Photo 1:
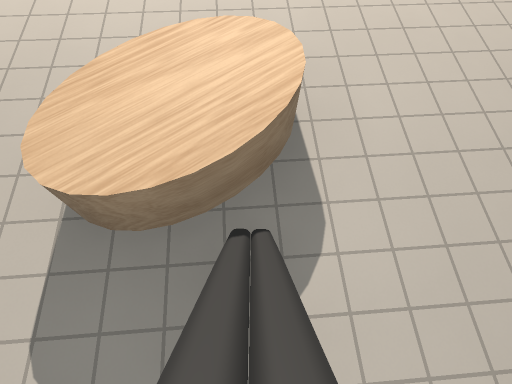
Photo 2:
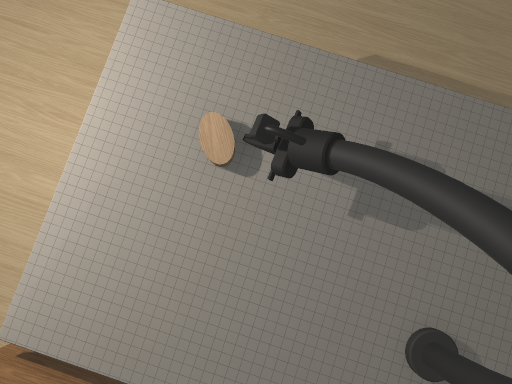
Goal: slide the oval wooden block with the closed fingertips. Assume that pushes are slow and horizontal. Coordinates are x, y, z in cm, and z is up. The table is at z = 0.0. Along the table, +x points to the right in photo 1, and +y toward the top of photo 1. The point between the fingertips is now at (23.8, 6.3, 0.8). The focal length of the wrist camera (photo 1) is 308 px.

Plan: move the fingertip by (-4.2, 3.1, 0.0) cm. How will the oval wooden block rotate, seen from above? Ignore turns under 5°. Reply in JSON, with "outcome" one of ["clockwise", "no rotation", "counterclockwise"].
{"outcome": "clockwise"}

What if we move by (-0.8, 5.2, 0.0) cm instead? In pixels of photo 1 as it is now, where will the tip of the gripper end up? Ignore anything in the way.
(231, 121)

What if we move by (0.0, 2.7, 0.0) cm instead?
(251, 174)

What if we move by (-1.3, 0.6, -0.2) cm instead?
(213, 229)
